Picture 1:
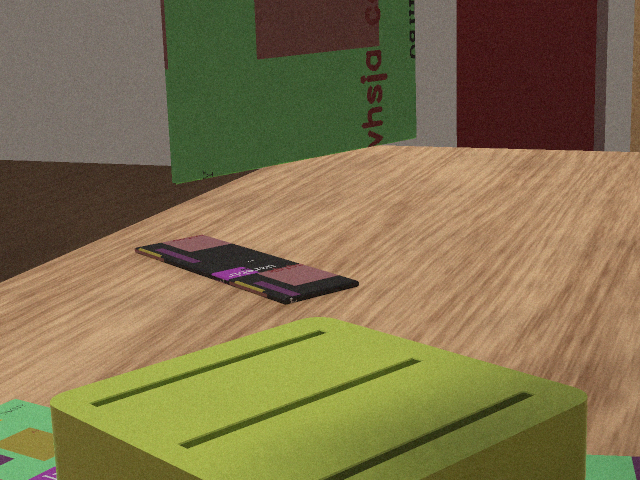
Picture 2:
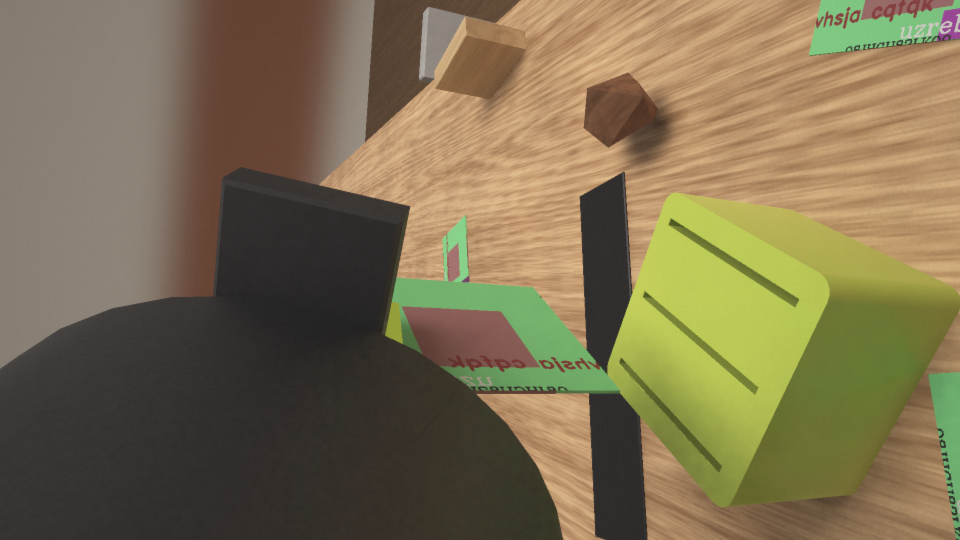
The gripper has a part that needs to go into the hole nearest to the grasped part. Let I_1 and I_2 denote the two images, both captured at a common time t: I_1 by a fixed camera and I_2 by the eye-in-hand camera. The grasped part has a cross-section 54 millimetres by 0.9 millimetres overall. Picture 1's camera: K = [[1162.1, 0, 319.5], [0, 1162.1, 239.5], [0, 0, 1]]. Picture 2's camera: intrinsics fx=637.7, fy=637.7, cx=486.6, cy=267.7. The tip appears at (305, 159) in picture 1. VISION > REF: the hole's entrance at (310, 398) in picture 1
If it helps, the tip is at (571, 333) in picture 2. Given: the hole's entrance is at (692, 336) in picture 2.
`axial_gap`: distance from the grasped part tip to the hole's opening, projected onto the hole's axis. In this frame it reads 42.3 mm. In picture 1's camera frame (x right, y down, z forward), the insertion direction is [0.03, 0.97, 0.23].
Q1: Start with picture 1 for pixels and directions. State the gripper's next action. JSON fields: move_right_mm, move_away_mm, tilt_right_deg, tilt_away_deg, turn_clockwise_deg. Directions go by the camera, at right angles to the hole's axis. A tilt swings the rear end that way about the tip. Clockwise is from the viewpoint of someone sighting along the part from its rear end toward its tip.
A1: {"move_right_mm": -0.5, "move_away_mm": -0.5, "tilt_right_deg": 0, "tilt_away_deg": 0, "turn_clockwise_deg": 0}
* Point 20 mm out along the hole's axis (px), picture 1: (307, 288)
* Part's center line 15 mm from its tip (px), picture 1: (302, 68)
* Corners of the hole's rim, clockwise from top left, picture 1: (179, 443), (412, 357), (422, 360), (187, 447)
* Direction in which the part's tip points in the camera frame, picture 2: [0.92, 0.07, 0.39]
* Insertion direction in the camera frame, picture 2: [0.92, 0.07, 0.39]
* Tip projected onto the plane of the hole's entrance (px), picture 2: (694, 337)
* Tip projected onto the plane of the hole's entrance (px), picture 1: (313, 397)
